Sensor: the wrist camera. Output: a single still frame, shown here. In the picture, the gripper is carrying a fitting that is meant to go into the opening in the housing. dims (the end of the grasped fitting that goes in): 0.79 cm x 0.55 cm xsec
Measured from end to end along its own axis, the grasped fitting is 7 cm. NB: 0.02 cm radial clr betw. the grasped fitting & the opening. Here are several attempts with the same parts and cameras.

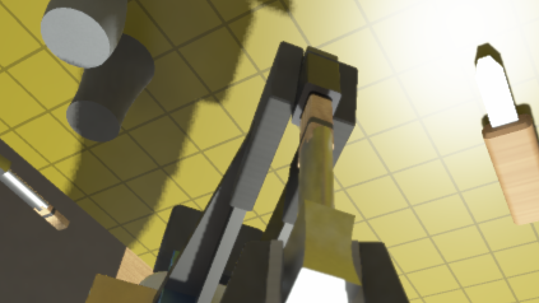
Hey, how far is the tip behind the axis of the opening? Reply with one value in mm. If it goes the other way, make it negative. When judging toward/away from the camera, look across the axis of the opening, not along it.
-0.1
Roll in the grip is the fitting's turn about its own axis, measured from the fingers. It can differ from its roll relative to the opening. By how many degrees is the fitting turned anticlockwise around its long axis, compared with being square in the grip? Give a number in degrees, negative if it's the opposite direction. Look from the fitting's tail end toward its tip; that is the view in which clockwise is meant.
-20
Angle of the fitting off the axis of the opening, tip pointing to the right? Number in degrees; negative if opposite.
0
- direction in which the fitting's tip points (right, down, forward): [0.00, -0.59, 0.80]

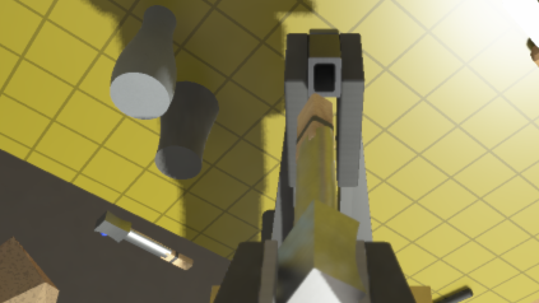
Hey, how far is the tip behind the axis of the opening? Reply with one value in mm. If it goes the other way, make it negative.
-2.6
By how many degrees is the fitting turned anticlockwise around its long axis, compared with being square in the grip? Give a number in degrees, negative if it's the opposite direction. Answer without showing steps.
-31
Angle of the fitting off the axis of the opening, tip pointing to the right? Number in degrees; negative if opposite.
0
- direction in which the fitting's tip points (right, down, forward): [0.00, -0.60, 0.80]
